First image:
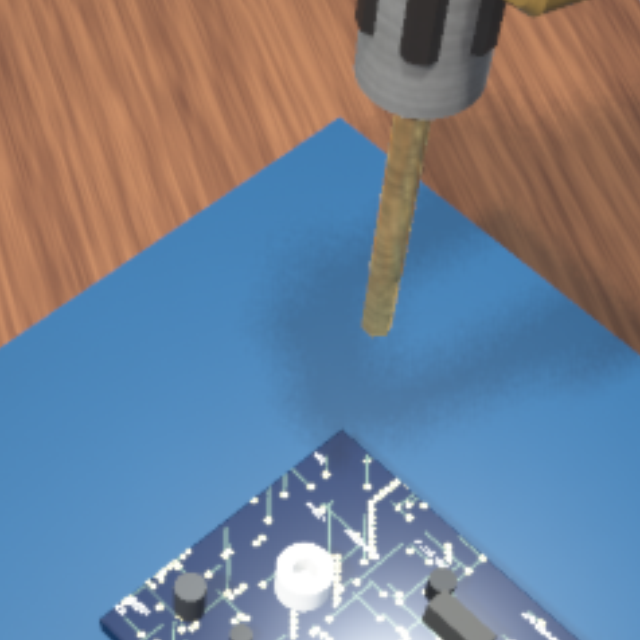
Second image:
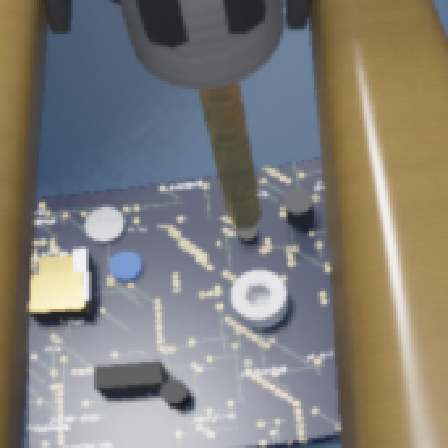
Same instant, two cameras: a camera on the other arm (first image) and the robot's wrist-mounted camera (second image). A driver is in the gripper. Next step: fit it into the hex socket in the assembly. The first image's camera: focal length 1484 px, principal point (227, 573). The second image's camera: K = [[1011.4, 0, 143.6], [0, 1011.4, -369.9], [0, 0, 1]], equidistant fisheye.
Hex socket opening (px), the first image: (305, 568)
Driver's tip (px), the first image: (376, 326)
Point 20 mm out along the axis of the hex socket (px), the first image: (318, 498)
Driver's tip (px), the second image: (245, 217)
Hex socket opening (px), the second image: (258, 294)
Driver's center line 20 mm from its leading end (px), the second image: (228, 135)
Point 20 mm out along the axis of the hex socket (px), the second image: (245, 249)
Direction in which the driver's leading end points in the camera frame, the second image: [0.16, 0.84, 0.52]
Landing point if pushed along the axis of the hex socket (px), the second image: (276, 336)
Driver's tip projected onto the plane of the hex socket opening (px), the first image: (334, 529)
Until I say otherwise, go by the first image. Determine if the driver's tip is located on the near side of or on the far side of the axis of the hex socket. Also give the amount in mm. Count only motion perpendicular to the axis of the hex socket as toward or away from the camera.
7.4 mm to the far side
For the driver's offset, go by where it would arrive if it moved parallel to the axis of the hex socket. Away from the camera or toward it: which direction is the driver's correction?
Toward the camera.
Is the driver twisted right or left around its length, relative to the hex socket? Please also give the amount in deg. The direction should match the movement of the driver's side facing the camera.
Unclear from this view: somewhere between 10° left and 18° right. A closer look or another angle would help.
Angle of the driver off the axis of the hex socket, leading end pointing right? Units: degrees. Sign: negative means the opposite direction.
1
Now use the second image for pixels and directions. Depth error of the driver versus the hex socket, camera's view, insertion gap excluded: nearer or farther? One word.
nearer
